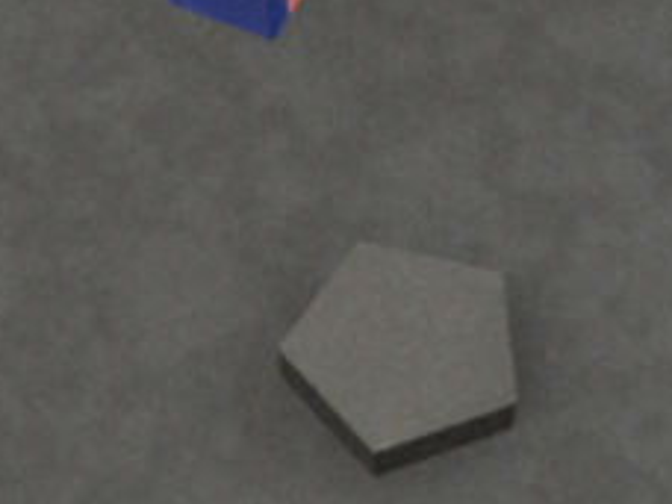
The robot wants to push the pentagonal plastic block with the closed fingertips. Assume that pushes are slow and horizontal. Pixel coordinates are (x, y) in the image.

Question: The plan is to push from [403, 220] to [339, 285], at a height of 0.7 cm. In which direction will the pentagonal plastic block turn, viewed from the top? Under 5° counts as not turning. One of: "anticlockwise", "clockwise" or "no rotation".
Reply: anticlockwise
